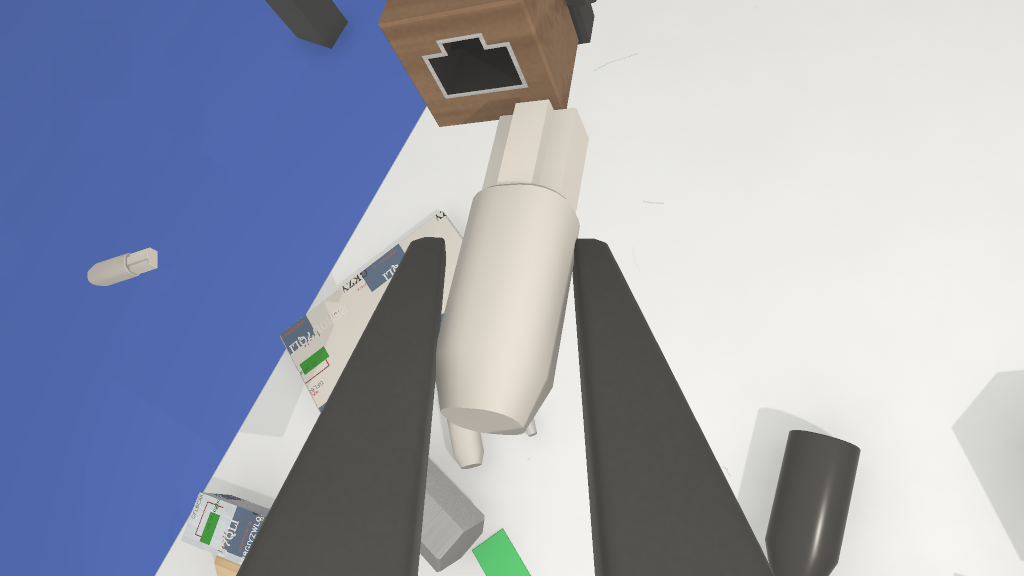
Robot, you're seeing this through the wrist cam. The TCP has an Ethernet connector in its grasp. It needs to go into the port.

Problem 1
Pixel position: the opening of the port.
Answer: (475, 71)
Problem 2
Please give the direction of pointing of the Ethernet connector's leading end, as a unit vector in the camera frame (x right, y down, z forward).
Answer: [0.18, -0.88, 0.44]
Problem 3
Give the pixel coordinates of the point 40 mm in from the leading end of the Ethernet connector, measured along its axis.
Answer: (490, 384)
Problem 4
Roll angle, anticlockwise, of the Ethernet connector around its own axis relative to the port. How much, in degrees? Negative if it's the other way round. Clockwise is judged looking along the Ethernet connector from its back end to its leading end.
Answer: 1
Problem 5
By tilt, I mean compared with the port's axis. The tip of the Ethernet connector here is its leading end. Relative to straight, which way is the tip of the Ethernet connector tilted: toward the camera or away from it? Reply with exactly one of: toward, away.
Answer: toward
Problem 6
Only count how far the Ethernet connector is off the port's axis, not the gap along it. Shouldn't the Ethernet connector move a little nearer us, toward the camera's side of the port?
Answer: Yes
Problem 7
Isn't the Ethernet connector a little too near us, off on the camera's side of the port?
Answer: No
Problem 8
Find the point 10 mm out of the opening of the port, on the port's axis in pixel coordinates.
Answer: (462, 123)
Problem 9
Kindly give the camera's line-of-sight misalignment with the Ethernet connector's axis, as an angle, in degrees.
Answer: 51°
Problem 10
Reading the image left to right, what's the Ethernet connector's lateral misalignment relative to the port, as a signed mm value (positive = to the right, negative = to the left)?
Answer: +12 mm
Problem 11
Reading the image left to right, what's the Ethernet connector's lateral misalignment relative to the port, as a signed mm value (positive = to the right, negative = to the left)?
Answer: +12 mm
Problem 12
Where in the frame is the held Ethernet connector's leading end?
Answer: (544, 125)
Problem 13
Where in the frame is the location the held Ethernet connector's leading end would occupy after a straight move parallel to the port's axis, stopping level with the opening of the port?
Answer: (549, 99)
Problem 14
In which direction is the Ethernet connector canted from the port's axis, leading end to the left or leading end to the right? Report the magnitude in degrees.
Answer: Right, 1°
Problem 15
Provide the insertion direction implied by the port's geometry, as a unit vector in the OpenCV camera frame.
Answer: [0.16, -0.86, 0.48]
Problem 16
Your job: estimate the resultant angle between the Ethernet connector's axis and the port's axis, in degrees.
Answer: 3°
